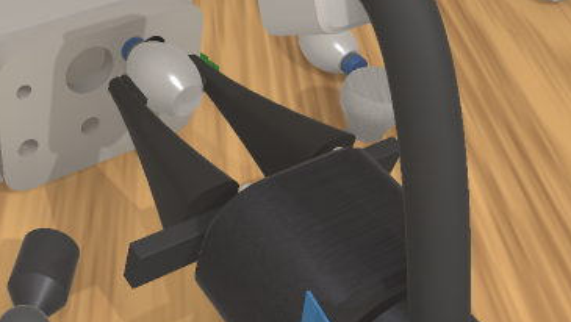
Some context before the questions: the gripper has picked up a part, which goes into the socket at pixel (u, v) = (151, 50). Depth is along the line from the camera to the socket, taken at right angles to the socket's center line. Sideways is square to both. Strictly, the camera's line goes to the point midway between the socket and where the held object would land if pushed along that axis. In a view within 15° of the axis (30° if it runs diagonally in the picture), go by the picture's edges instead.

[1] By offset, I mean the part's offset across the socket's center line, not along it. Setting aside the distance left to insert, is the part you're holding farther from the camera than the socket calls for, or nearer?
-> Nearer
